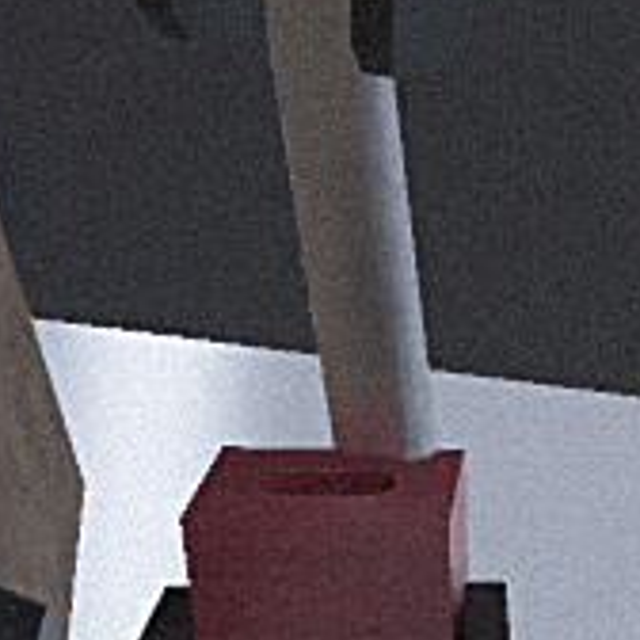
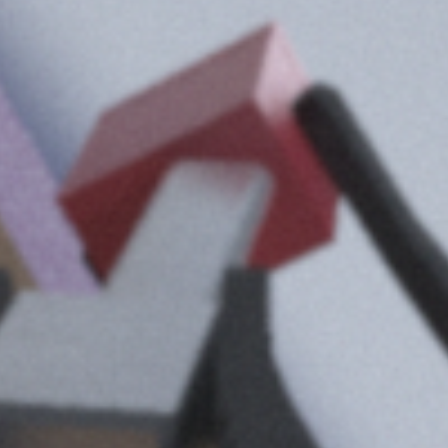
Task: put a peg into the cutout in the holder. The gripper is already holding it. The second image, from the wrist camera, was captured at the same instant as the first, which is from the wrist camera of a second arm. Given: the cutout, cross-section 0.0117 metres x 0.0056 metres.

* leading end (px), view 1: (385, 448)
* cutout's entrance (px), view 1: (328, 482)
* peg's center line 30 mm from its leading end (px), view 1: (331, 69)
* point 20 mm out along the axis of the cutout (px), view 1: (310, 241)
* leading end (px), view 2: (220, 182)
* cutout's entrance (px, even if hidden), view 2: (194, 221)
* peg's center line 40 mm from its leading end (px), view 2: (130, 373)
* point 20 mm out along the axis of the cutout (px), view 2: (170, 300)
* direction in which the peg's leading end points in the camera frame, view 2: [0.12, -0.51, 0.85]
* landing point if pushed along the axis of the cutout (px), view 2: (222, 175)
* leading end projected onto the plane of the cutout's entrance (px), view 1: (386, 470)
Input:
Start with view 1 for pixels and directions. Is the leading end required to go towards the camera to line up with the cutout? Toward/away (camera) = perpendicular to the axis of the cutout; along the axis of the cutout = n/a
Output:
yes
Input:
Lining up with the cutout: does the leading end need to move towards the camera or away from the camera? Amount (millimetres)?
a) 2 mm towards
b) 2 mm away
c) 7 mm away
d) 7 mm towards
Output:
a
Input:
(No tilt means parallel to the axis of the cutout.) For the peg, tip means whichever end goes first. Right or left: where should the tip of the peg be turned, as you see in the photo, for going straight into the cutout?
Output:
left
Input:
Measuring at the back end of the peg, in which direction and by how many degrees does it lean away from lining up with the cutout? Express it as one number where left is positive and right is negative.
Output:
+4.7°
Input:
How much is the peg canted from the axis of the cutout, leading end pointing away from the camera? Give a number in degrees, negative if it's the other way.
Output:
-1.0
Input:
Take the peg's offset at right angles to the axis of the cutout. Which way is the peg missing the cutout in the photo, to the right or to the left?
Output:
It's missing it to the right.
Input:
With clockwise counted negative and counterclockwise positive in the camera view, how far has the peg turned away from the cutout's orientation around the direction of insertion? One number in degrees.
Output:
-28.4°
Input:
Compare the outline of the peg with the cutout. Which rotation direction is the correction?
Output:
Counterclockwise
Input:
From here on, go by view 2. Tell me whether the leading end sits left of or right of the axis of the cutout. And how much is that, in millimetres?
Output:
right, 1 mm
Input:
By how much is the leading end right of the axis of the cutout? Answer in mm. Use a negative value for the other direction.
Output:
1
